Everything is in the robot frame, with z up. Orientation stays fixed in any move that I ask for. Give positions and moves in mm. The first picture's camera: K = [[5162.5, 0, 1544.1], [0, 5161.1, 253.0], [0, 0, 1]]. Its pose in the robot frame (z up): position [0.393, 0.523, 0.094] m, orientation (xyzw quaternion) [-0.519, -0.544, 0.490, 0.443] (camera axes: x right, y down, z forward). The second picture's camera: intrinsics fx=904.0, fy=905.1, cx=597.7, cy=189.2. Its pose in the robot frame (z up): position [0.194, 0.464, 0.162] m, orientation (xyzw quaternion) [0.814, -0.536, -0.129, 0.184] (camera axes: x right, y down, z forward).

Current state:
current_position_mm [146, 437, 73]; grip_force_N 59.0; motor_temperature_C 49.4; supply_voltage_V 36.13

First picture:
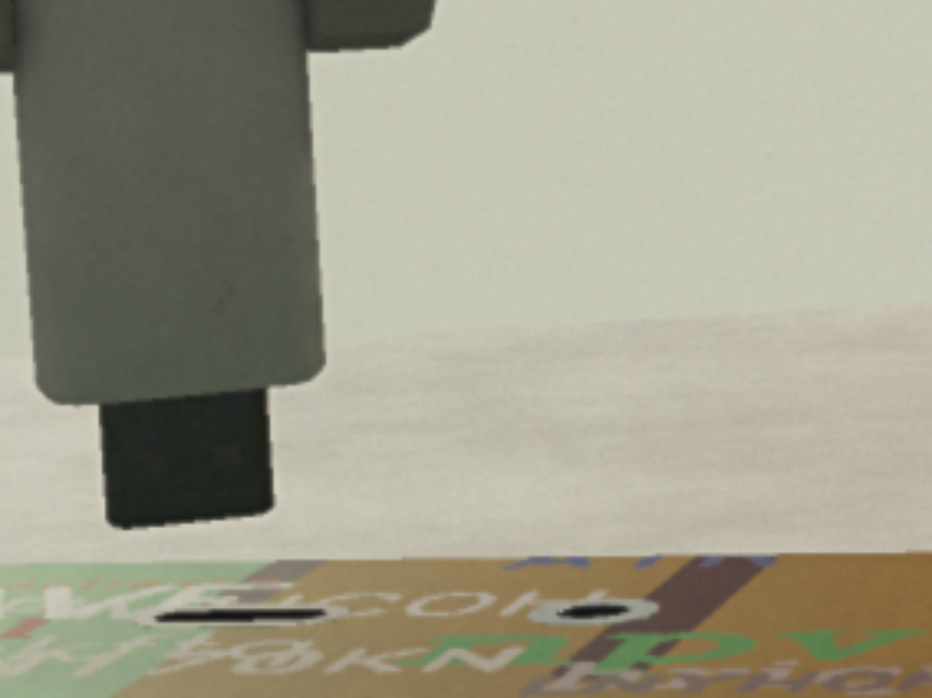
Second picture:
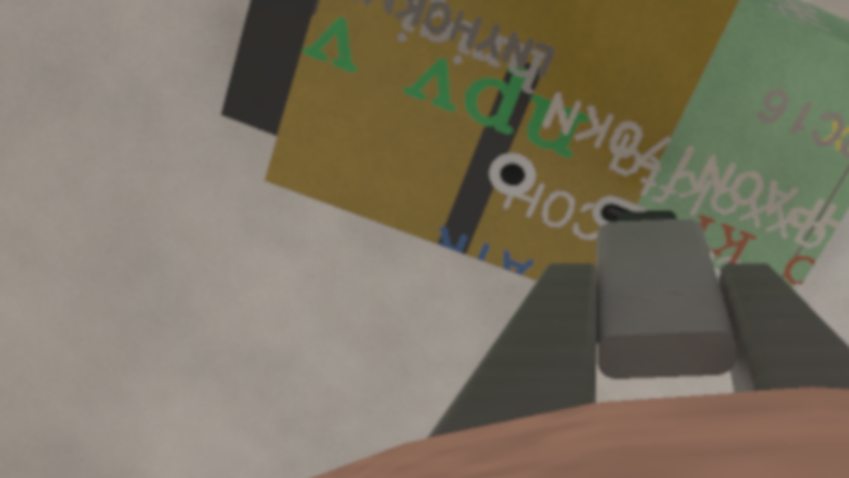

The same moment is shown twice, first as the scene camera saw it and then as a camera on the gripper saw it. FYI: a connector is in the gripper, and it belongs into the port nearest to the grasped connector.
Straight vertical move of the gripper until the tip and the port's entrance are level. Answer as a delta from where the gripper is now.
[0, 0, -6]
